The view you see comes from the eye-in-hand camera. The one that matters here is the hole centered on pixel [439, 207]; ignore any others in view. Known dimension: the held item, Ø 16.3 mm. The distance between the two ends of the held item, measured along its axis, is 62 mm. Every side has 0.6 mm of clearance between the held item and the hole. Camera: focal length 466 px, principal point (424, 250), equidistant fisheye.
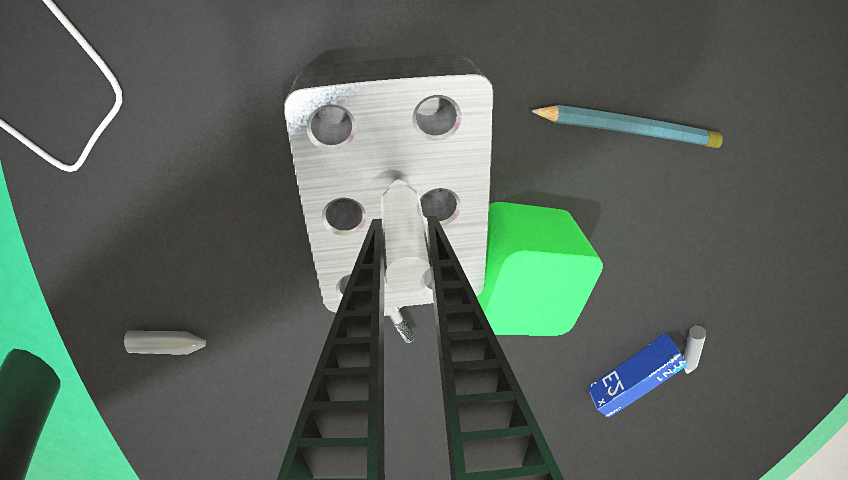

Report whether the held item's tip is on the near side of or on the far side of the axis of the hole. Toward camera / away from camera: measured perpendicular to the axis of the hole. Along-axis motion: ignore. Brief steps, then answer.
Leading end at (398, 183), hole at (439, 207)
Gap along the axis ≈ 2.1 mm
Pushed straight in, it lands at (398, 181)
Its miss has a component of 35.1 px to the near side
Scale that way ≈ 1.89 px/mm
Offset = 35.1 / 1.89 = 18.6 mm
Answer: Near side
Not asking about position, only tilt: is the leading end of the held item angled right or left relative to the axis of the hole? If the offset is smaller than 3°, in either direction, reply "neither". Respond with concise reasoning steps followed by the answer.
Leading end at (398, 183)
50 mm back along its center line: (406, 254)
If it were straight, that would be at (409, 250)
The difference has a component of 3.8 px left
At about 2.83 px/mm, that's 3.8 / 2.83 = 1.3 mm
Its rear end leans asin(1.3 / 50) = 1° that way, so its leading end points right
Answer: neither
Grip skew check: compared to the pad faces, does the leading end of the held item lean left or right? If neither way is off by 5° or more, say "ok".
ok
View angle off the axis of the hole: 33°
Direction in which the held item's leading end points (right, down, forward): [-0.10, -0.62, 0.78]
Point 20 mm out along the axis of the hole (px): (446, 231)
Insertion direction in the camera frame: [-0.12, -0.59, 0.80]
